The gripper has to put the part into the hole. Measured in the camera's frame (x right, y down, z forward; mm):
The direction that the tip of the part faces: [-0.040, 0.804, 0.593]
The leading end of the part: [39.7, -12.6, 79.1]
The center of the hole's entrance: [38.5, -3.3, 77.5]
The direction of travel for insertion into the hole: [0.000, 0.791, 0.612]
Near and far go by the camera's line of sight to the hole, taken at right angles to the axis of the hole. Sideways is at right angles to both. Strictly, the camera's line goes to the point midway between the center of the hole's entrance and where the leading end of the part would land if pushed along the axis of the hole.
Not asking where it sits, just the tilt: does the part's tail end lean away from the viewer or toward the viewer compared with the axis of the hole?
away
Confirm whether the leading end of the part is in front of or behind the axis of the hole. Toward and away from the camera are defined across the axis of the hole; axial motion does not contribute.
behind
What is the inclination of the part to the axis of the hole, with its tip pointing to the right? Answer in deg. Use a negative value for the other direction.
-1
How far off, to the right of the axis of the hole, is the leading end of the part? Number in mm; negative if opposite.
-2.4
